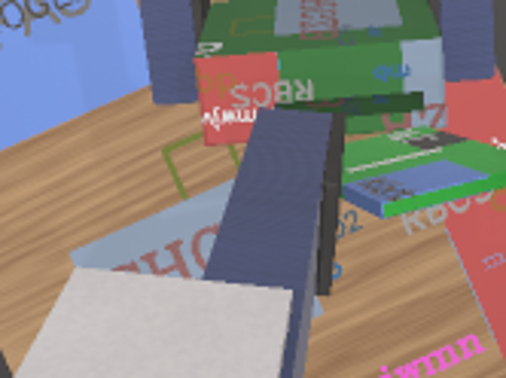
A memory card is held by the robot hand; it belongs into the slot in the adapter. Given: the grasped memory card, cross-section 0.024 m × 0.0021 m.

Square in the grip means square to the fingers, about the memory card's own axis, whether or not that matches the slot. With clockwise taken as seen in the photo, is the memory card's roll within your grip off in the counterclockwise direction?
Yes
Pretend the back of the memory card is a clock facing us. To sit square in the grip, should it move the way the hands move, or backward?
It should move the way the hands move, 13°.
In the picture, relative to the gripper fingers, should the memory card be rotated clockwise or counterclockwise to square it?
It should be rotated clockwise.
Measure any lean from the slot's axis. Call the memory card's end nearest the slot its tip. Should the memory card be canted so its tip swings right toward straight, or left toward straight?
Right
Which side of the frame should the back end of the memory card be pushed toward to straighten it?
Left
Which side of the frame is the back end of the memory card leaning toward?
Right
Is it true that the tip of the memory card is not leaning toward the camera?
Yes
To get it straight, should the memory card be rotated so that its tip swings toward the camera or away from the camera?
Toward the camera
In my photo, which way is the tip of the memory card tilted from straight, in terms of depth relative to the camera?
Away from the camera
